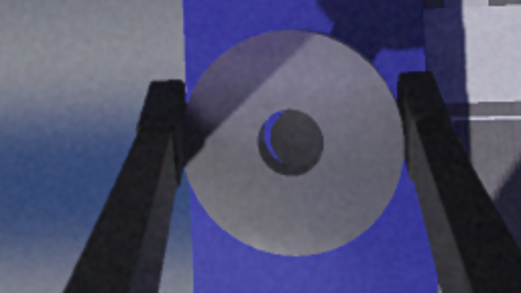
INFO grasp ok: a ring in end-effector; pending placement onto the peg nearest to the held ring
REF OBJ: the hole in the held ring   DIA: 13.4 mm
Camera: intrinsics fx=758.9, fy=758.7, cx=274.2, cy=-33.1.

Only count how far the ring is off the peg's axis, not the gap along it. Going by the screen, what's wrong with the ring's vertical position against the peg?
It's high
